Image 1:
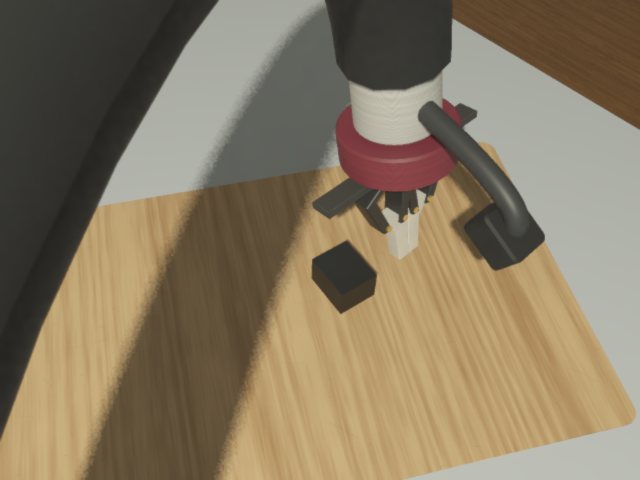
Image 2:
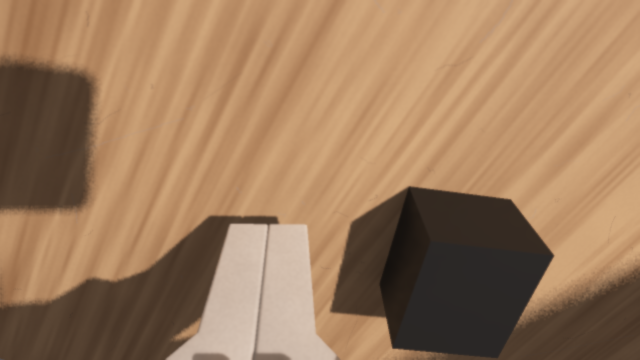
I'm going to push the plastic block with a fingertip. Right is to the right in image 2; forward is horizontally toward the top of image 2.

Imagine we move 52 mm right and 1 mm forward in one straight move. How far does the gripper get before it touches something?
About 25 mm
